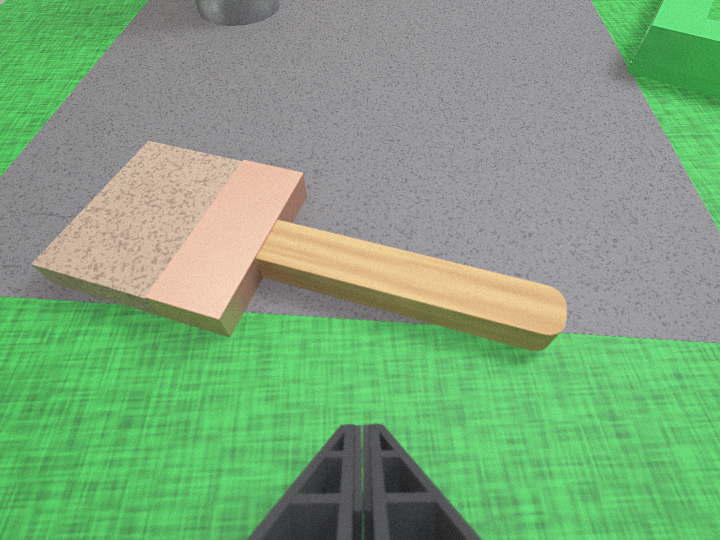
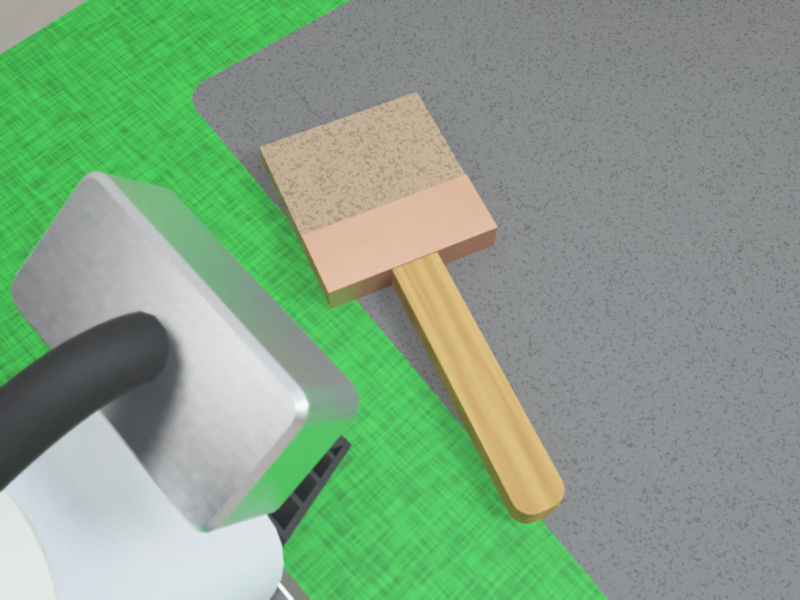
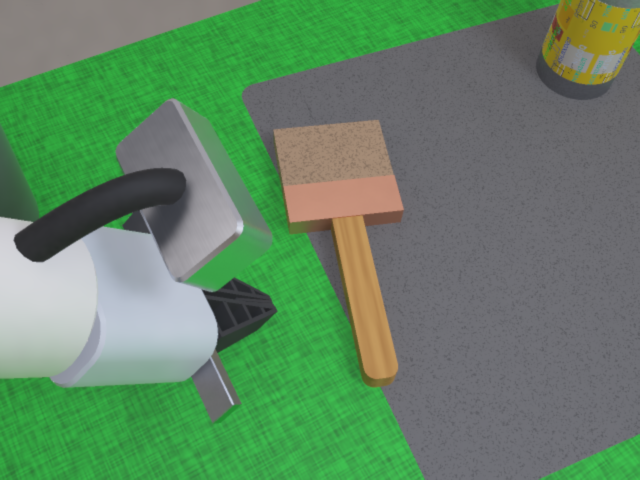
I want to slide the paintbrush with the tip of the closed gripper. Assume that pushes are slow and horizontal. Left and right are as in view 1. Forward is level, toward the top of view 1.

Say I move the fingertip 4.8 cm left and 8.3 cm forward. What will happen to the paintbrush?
It slides along with almost no turn.
